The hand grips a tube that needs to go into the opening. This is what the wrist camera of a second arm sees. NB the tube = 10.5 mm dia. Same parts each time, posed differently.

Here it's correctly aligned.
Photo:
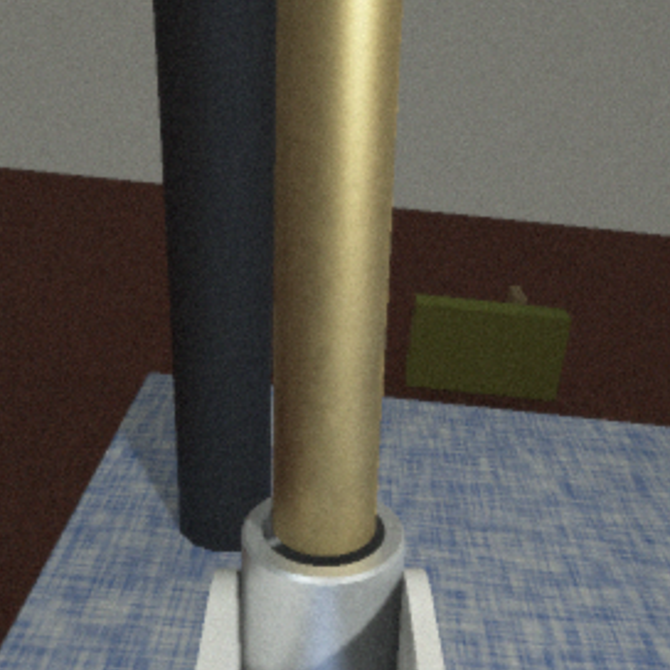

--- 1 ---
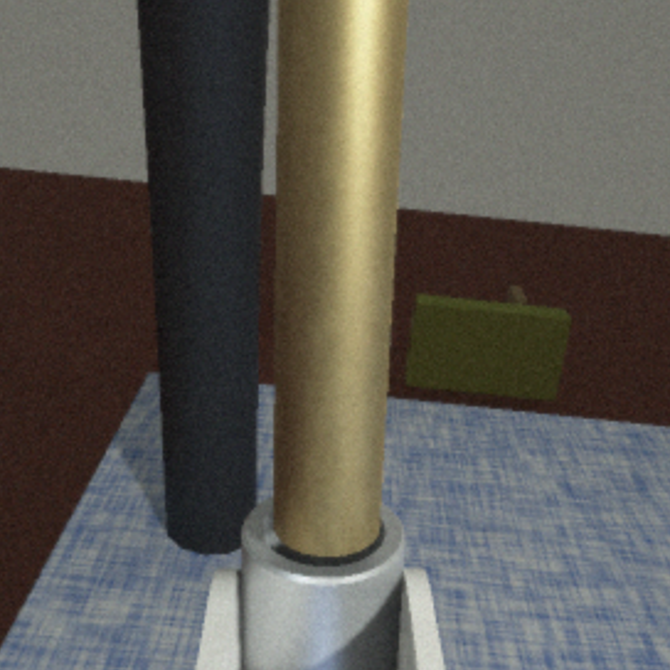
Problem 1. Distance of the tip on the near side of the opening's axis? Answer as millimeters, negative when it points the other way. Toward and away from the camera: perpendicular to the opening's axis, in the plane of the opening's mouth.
2.6

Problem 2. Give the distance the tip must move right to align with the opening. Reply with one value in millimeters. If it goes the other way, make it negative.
-0.3

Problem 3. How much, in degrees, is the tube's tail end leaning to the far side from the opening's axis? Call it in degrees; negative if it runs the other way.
0

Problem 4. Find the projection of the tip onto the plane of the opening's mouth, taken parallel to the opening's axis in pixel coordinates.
(325,543)

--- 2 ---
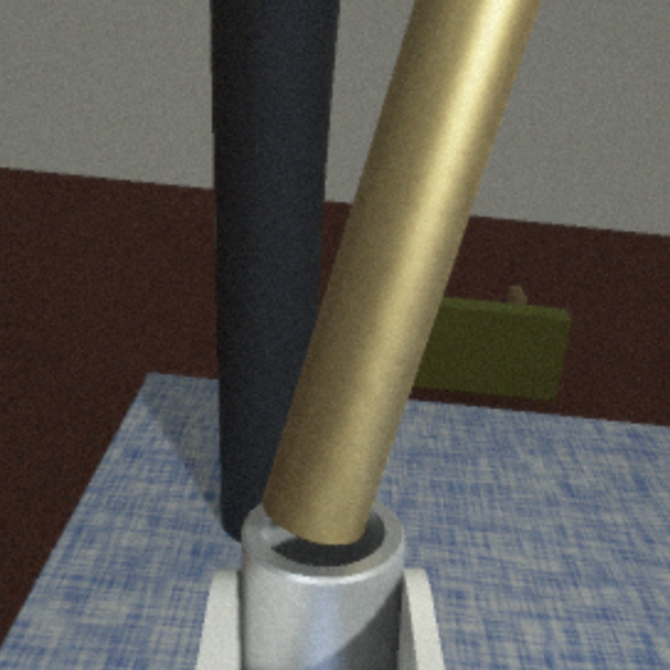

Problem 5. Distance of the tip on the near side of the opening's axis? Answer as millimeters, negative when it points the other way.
1.4

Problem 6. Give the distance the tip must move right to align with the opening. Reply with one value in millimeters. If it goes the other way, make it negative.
1.1

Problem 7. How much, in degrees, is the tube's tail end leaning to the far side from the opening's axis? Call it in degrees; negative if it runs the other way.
6

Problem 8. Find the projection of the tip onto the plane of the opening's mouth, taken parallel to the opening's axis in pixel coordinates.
(312,535)

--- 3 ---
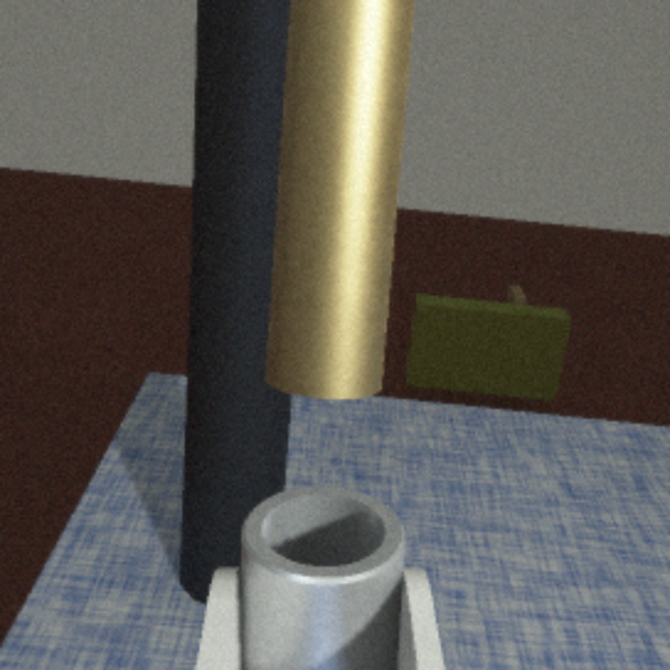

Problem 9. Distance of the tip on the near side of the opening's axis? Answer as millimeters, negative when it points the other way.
4.2

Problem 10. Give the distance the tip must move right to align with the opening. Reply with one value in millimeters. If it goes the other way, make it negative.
0.4

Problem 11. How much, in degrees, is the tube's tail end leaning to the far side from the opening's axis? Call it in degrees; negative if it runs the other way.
10

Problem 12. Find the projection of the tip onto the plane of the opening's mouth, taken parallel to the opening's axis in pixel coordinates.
(318,553)

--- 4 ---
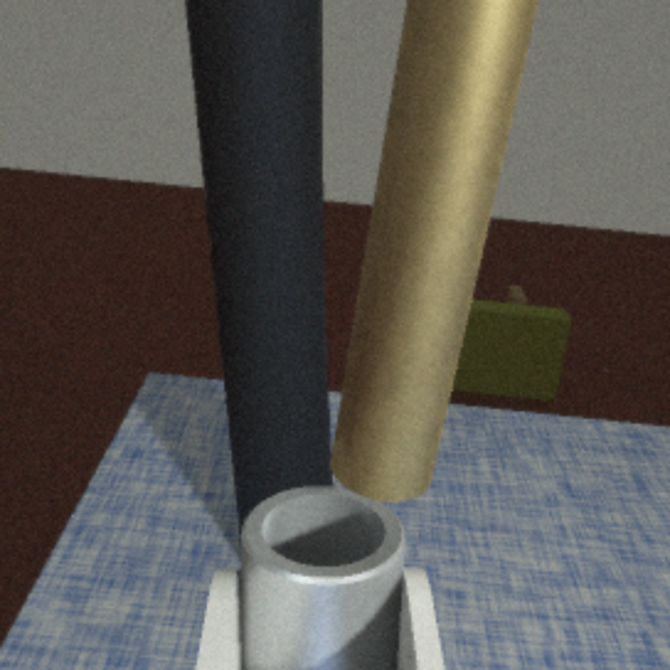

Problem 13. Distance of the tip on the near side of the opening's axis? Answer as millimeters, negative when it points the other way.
-3.1

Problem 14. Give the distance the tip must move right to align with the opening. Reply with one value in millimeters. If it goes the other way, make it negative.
-5.6

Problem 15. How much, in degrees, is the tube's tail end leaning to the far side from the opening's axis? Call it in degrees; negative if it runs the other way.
-5

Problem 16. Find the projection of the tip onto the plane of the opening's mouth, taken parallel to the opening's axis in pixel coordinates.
(378,513)
